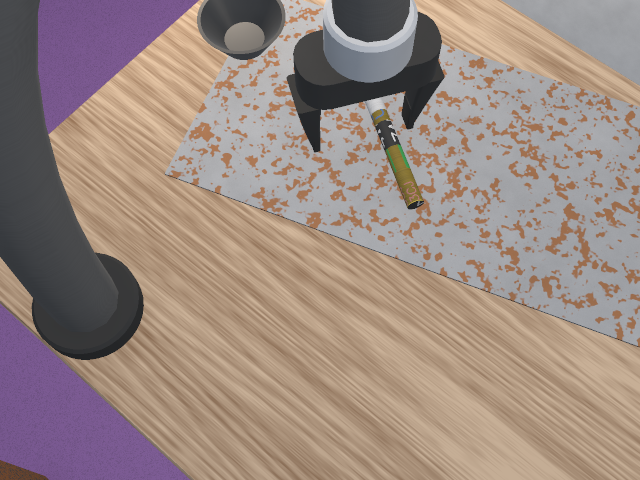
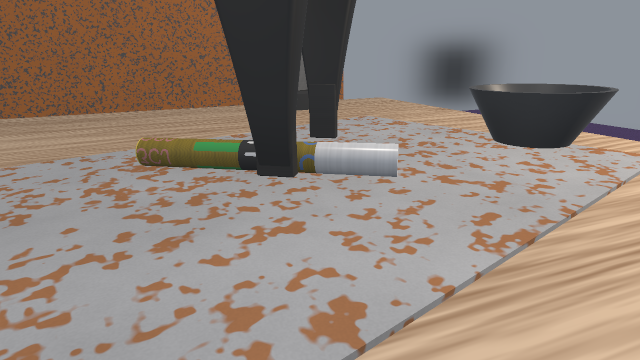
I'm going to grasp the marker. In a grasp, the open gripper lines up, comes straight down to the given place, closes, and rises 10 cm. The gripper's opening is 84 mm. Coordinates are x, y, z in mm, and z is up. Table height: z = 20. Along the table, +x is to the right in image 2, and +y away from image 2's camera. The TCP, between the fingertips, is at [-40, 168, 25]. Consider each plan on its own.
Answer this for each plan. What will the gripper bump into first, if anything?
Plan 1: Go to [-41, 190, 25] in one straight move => The marker
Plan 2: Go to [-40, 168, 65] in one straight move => Nothing
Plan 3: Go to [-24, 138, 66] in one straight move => Nothing
